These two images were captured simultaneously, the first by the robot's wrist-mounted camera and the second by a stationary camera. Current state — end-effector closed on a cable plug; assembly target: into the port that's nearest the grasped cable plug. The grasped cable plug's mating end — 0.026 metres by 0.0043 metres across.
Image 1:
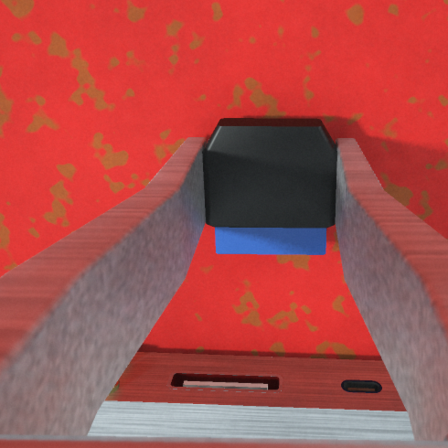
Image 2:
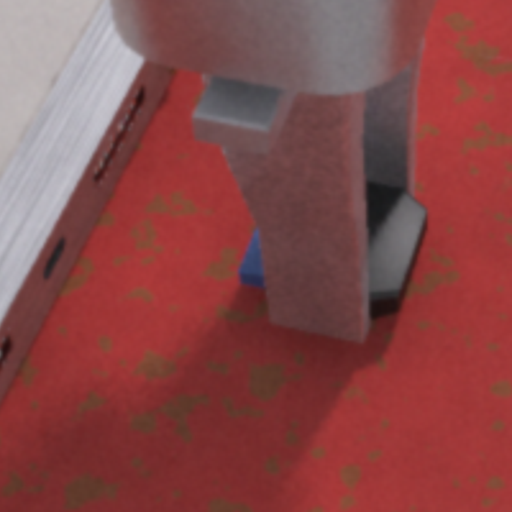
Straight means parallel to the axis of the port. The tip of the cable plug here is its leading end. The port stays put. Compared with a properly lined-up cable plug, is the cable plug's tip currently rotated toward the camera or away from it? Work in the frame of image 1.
The tip is rotated 2° away from the camera.

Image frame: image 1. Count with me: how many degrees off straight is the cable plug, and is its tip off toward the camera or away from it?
2 degrees, away from the camera.

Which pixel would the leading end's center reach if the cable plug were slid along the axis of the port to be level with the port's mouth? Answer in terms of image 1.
(268,368)

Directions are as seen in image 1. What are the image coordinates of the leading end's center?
(271,250)

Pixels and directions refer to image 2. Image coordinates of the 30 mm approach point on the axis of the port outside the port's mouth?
(258,169)

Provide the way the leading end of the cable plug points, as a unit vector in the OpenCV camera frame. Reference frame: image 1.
[0.00, 0.95, 0.31]

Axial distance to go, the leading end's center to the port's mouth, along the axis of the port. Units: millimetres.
33.5 mm

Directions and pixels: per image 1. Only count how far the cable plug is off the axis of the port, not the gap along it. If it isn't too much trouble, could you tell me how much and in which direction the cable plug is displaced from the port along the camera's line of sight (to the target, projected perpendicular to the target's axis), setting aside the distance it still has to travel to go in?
4.4 mm away from the camera

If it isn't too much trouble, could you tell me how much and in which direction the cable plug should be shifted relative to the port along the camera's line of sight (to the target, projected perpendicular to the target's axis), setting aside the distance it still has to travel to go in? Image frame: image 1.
4.4 mm toward the camera

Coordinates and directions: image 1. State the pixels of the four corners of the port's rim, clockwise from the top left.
(174,372), (279,376), (278,390), (169,386)

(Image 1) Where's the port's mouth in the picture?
(225,381)

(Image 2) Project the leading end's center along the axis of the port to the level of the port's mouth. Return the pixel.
(103,188)

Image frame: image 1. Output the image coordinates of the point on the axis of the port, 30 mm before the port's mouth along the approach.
(225,272)

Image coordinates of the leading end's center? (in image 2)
(258,228)

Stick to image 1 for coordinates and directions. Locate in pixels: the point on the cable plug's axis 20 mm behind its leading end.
(270,172)

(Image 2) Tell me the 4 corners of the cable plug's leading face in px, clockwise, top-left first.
(277,173), (279,187), (239,284), (237,270)

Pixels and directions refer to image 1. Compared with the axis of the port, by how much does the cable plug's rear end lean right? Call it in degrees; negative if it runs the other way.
-2

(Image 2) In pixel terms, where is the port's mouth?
(120,135)

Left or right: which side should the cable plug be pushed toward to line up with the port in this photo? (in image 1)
left

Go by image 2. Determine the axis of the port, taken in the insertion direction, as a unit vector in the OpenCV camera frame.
[-0.95, -0.24, 0.19]

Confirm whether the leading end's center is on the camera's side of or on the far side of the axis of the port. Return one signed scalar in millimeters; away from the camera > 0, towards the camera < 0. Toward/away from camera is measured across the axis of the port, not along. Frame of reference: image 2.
-2.3

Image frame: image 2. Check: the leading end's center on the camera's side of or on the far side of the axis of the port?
Camera's side

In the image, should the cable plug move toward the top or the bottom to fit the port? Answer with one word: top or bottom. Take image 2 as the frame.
top

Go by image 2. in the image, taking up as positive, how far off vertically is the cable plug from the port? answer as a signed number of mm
-11.3 mm
